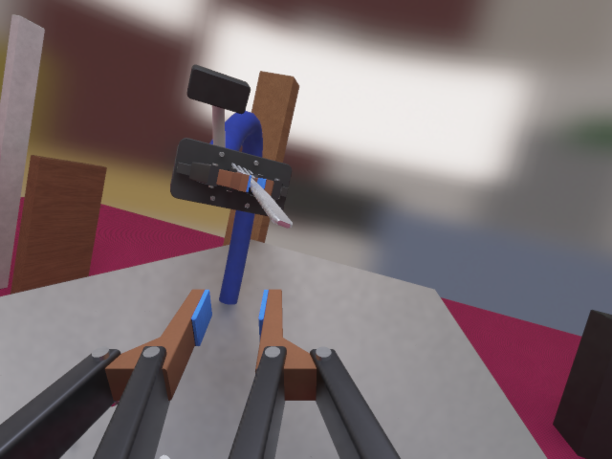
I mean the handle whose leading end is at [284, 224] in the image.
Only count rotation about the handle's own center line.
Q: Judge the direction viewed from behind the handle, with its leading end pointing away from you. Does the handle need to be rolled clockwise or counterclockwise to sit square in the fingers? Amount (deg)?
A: Clockwise, 10.0°
